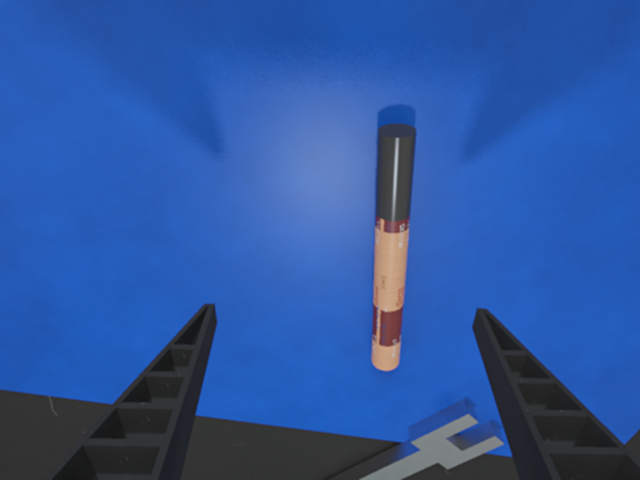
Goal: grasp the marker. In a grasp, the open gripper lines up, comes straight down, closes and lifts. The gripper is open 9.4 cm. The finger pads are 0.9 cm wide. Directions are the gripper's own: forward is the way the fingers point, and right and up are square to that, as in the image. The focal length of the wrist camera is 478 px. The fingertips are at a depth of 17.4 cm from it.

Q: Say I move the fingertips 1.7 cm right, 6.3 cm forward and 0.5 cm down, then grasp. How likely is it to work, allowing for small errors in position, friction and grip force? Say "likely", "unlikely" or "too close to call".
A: too close to call

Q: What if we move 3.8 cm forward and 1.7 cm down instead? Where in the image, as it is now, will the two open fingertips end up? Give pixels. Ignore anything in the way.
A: (236, 282) and (444, 286)

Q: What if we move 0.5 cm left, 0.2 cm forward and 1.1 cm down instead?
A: (206, 330) and (454, 335)

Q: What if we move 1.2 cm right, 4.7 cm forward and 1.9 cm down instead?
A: (265, 273) and (465, 277)

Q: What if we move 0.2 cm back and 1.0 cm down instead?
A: (217, 337) and (470, 341)

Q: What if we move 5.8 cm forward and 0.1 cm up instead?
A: (239, 226) and (442, 230)

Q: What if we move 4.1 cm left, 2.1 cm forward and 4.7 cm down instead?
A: (145, 356) and (351, 359)
